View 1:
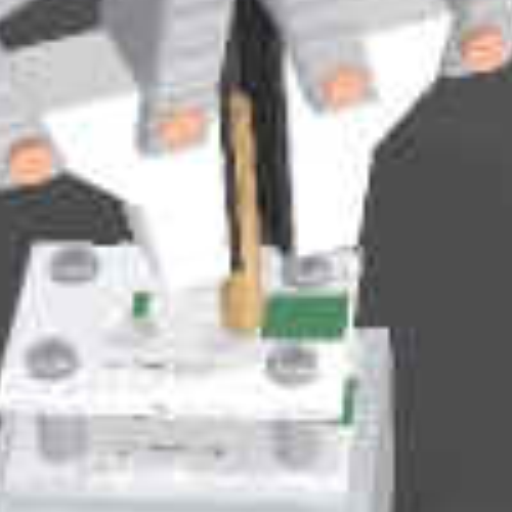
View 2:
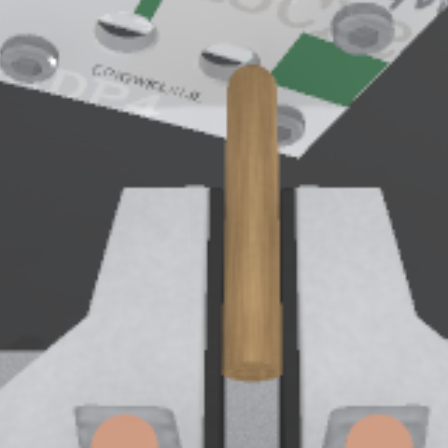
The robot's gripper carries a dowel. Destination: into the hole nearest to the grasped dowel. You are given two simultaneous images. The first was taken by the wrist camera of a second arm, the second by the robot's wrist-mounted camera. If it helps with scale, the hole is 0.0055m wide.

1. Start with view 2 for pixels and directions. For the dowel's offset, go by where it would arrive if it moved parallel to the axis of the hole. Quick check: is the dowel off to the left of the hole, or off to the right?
It's off to the right.

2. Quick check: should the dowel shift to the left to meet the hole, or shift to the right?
It should shift to the left.

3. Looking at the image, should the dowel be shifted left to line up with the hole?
Yes
